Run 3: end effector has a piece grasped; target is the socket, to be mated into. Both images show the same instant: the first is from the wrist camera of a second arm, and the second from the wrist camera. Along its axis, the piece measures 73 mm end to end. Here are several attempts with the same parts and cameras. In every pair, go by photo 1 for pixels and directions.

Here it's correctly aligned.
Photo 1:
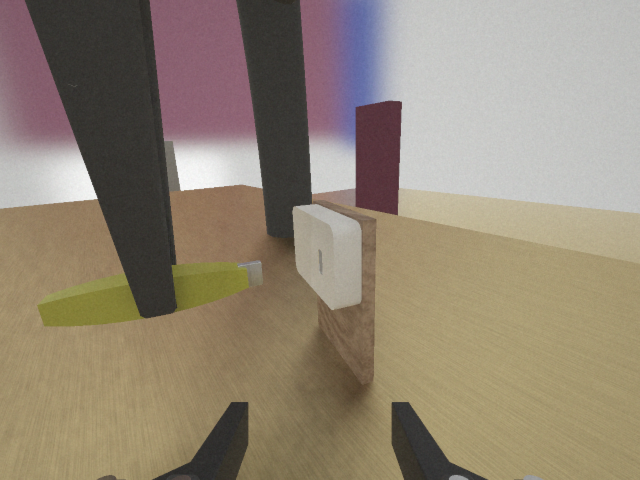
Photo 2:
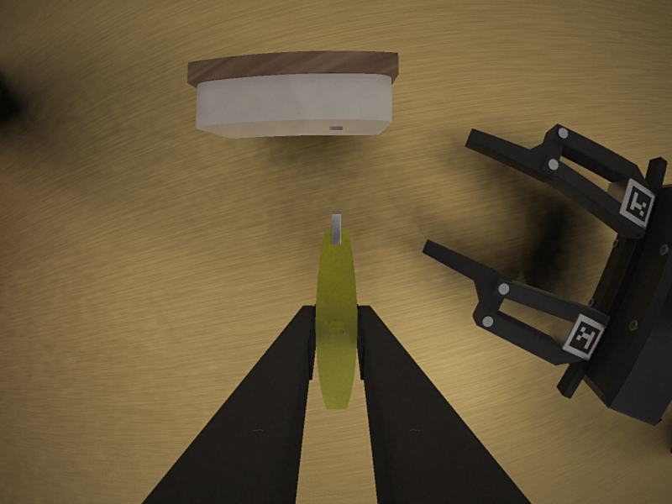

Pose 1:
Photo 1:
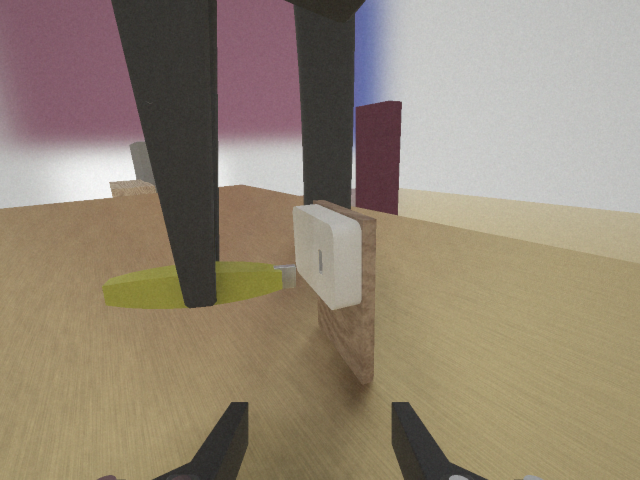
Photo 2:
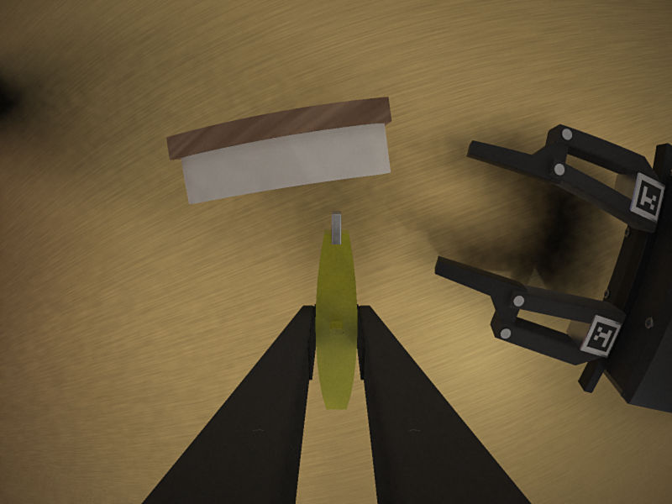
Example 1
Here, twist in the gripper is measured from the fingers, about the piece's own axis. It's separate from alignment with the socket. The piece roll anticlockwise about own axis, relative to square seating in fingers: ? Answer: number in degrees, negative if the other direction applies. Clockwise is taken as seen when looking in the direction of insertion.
0

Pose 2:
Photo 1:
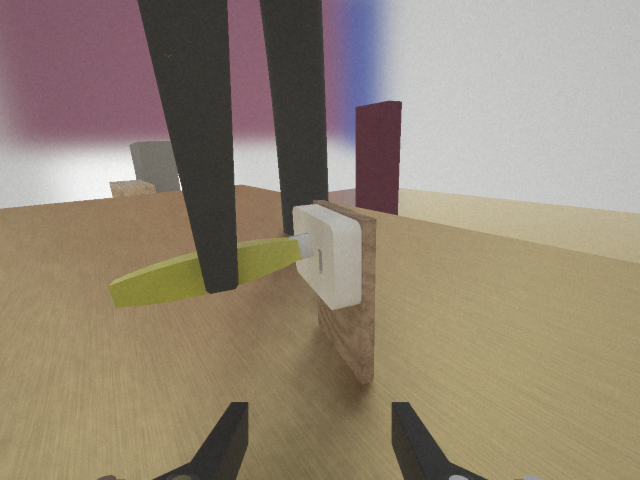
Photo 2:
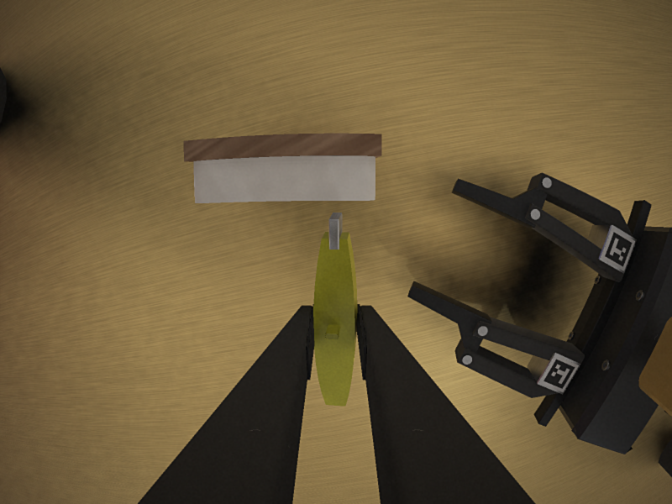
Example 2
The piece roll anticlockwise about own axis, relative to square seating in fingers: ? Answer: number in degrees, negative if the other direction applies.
6

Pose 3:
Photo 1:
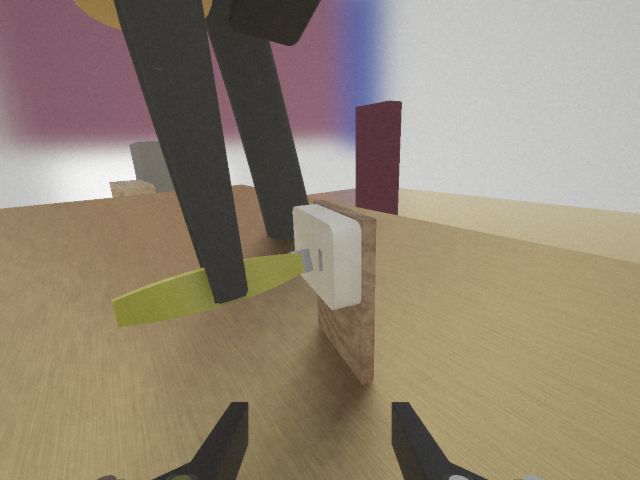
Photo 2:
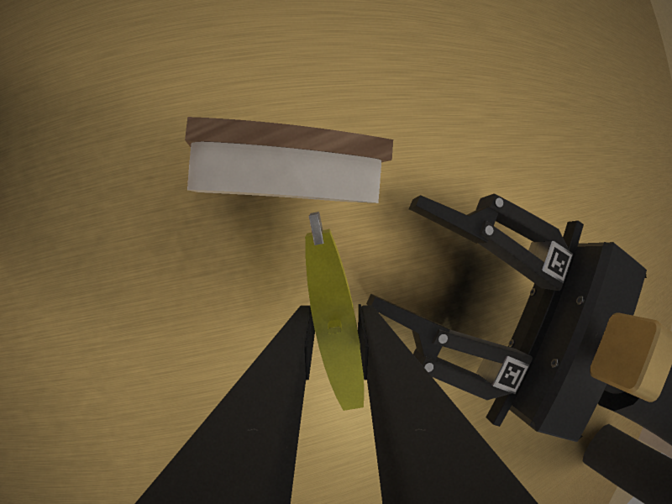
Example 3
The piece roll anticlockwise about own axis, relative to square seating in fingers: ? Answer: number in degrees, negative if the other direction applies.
0
